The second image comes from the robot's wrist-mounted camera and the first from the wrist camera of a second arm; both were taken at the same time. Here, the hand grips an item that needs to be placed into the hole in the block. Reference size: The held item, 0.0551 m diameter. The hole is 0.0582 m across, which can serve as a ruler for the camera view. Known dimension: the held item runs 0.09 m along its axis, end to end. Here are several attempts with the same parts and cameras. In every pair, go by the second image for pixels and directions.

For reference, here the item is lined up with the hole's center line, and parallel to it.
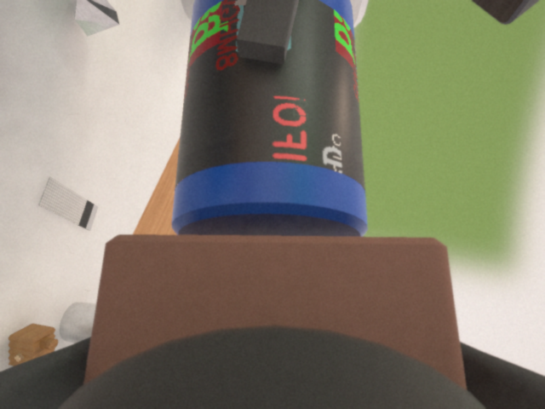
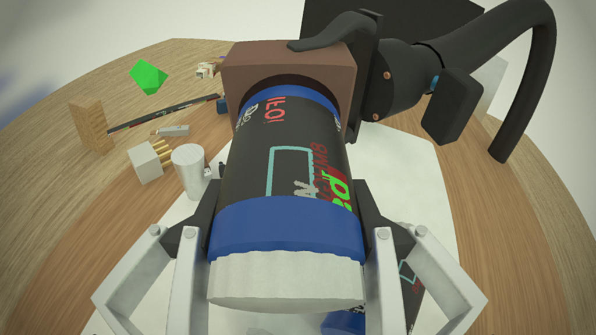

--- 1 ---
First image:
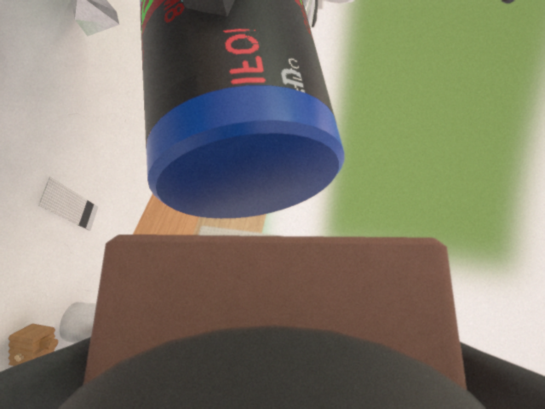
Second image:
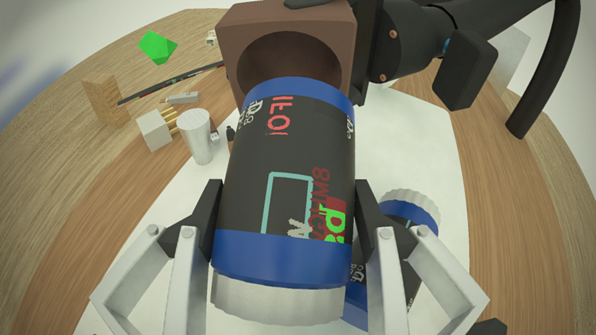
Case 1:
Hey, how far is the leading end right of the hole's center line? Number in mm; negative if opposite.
7

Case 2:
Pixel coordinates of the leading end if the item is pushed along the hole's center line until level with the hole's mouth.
(300,86)

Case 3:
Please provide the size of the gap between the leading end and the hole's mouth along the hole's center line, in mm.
21
